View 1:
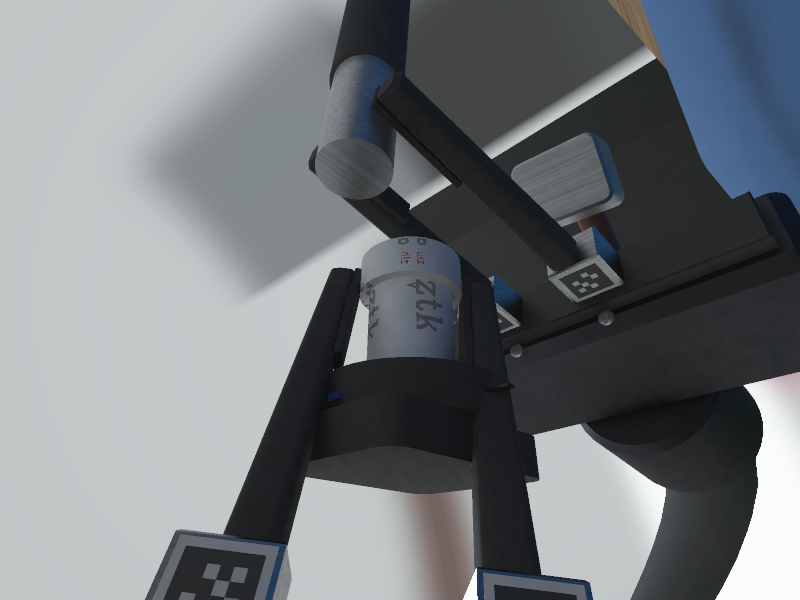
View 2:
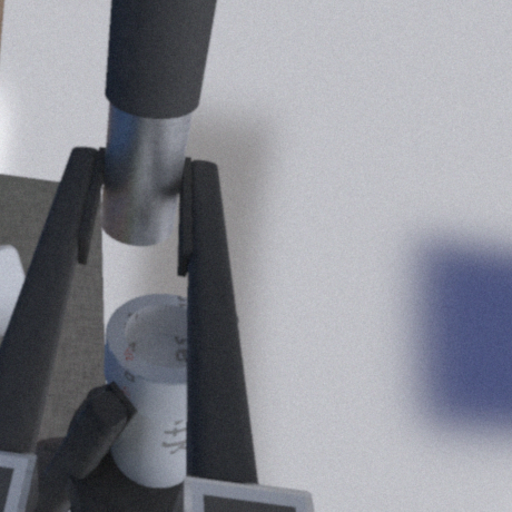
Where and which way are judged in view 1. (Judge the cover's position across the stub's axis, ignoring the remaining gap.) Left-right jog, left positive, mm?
17.0 mm
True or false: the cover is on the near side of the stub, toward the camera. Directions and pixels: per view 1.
False
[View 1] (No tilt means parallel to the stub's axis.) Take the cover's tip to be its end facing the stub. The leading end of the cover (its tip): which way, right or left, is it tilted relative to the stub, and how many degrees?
Left, 3°
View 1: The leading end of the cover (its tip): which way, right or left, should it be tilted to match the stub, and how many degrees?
Right, 3°
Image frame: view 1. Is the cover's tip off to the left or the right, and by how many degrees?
The left, 3°
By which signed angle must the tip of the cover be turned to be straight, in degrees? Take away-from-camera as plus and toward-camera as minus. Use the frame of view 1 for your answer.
+5°
